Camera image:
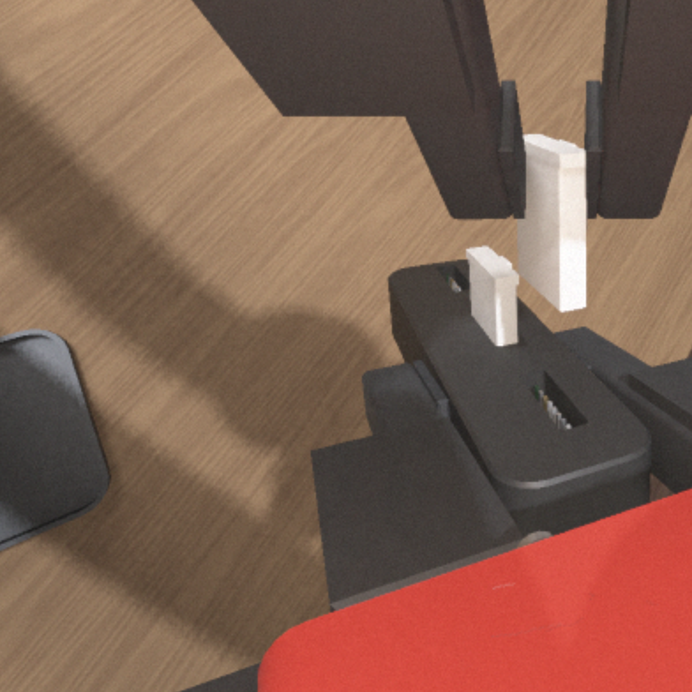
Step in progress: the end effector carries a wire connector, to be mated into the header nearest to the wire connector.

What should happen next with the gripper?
It's lined up and straight, so push it straight in.
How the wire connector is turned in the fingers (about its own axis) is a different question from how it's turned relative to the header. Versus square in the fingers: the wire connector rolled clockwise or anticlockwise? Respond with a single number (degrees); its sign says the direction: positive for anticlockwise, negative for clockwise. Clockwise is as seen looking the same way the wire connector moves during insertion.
25
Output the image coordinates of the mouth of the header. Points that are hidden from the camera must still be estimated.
[551, 397]
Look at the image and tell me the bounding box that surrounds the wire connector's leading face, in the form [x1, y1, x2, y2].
[517, 270, 587, 313]
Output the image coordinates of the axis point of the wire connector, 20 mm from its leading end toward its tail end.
[548, 172]
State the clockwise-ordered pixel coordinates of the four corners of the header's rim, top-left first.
[518, 375], [543, 369], [589, 422], [560, 430]
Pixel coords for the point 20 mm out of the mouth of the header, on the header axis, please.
[550, 290]
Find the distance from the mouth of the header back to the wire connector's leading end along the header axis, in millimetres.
20.0 mm
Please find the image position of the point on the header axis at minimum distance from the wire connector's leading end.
[550, 290]
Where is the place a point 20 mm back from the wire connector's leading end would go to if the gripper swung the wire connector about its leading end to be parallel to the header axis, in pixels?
[548, 172]
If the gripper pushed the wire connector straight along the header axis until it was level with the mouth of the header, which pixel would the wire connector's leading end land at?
[551, 397]
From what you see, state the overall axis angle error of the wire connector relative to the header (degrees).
0 degrees
